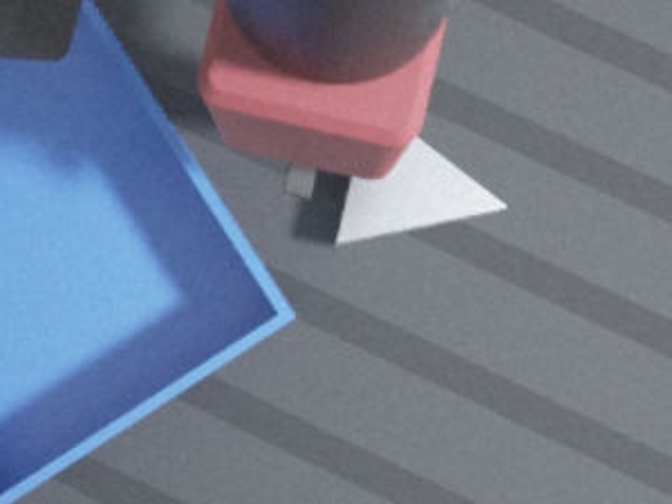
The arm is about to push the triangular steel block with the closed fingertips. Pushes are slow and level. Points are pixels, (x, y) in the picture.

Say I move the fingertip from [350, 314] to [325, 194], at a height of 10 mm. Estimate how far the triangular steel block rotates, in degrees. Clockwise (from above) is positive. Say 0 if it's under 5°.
39

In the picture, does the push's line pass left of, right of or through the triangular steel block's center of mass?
Left of it

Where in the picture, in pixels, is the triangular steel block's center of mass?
[401, 187]

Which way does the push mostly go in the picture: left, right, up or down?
up
